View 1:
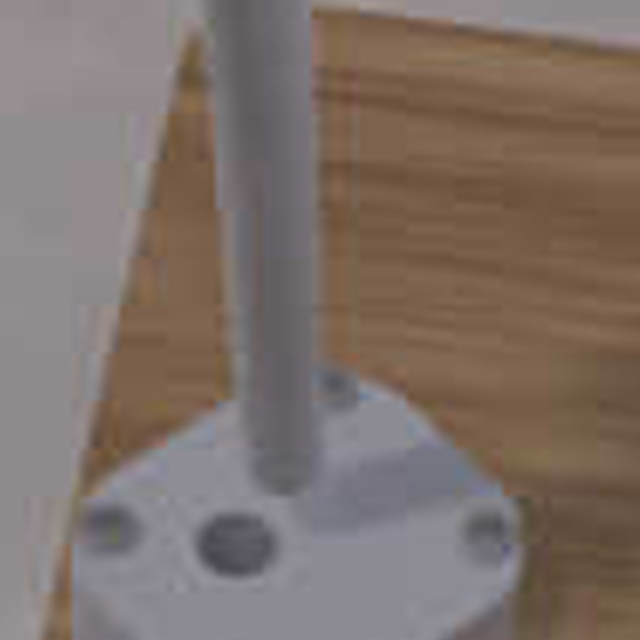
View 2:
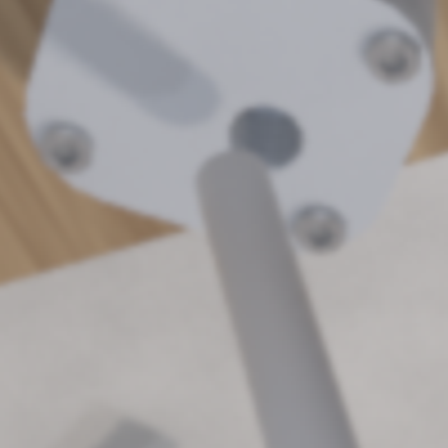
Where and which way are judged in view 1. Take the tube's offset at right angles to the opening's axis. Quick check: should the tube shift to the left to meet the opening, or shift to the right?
It should shift to the left.

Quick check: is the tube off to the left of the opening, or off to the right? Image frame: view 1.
It's off to the right.

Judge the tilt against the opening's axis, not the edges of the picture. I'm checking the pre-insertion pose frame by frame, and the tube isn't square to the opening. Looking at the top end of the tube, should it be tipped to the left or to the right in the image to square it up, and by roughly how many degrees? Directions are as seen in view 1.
To the right, about 3.7°

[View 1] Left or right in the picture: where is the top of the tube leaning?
Left

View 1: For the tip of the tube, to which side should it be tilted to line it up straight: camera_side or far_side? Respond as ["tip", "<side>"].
["tip", "camera_side"]
